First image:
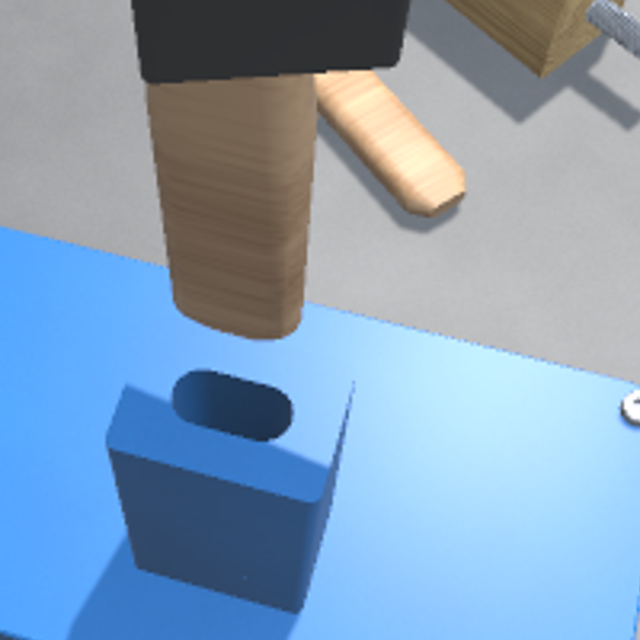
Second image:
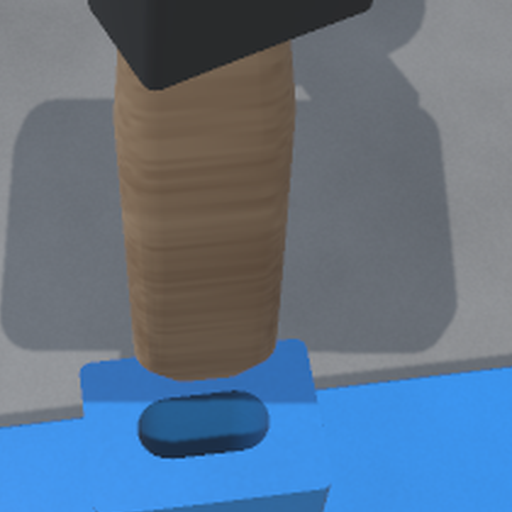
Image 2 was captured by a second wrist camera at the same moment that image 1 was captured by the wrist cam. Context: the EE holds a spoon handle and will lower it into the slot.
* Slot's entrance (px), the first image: (232, 404)
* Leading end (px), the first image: (237, 319)
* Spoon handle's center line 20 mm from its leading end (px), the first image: (234, 227)
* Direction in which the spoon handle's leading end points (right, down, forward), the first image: [0.04, 0.38, 0.92]
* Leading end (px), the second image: (205, 362)
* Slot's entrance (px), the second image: (203, 424)
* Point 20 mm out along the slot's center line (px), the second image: (205, 343)
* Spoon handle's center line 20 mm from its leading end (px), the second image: (205, 250)
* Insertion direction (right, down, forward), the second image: [0.04, 0.43, 0.90]
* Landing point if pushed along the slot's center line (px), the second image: (203, 437)
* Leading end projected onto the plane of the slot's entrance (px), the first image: (238, 393)

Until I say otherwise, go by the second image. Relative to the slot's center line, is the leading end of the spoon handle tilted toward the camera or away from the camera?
Toward

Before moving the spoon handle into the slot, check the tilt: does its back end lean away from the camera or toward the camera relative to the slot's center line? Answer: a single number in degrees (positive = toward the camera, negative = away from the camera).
-3

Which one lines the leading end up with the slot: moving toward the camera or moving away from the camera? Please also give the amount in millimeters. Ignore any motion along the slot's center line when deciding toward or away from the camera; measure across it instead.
Away, 2 mm

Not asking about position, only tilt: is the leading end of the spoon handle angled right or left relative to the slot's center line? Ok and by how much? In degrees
Right, 1°
